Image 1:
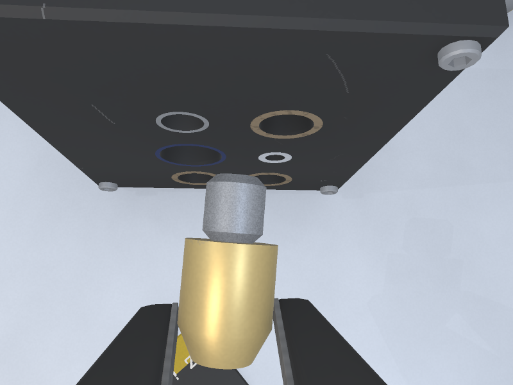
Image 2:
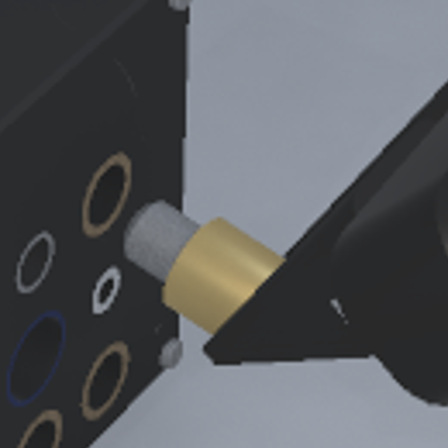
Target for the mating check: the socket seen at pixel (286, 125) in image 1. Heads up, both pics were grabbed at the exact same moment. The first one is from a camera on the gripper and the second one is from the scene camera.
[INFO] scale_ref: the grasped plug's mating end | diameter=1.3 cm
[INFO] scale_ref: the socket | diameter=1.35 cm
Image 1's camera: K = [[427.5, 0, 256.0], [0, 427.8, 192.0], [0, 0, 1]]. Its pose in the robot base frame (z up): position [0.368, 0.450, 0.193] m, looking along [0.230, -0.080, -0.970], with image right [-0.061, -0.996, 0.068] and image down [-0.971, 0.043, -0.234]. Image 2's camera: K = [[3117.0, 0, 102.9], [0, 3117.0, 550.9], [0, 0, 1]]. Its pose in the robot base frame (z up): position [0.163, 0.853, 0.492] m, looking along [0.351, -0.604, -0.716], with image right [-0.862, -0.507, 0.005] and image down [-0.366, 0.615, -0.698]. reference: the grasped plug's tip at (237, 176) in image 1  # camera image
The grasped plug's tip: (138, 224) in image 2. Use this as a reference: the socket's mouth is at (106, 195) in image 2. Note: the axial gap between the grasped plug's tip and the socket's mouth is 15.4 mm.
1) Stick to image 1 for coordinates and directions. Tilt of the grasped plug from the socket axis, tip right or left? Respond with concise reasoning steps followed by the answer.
Tip at (237, 176)
30 mm back along its center line: (225, 317)
If it were straight, that would be at (235, 321)
The difference has a component of 12.0 px left
At about 4.87 px/mm, that's 12.0 / 4.87 = 2.5 mm
Its tail end leans asin(2.5 / 30) = 5° that way, so its tip points right
So: Right

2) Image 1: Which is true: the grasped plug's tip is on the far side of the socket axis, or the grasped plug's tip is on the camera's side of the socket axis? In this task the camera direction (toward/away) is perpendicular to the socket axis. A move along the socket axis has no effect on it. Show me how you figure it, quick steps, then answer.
Image 1: tip at (237, 176), socket at (286, 125)
Image 2: tip at (138, 224), socket at (106, 195)
Let g be the gap along the axis, d the offset away from image 1's camera, and s the offset to the right in image 1
s ≈ -11.3 mm
In image 1 it looks 10.6 mm out along the axis: 0.92 g + 0.38 d + 0.02 s = 10.6
In image 2 it looks 2.8 mm across the axis (down is positive): 0.65 d - 0.76 s = 2.8
Solving: g = 15.4 mm, d = -8.9 mm
So: Camera's side

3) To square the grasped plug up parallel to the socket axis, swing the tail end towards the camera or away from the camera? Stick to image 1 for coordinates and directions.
Towards
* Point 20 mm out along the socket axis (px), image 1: (287, 205)
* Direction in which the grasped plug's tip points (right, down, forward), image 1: [0.08, -0.99, 0.09]
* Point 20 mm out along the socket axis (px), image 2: (190, 231)
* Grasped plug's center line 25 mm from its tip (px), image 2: (240, 292)
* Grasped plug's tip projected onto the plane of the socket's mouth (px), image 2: (72, 196)
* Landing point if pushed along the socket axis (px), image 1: (238, 110)
